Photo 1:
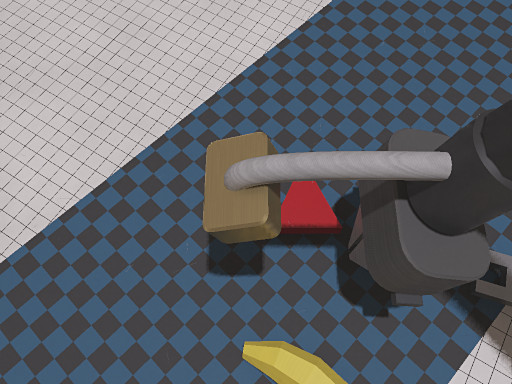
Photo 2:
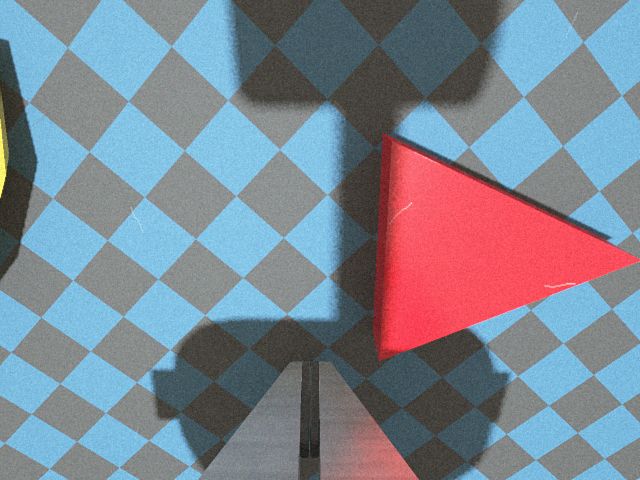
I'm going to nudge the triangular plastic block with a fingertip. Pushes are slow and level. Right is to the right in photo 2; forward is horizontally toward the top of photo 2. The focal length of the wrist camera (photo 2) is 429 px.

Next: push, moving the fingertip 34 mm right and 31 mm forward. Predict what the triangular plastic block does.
It slides, and turns counterclockwise by about 25° (seen from above).
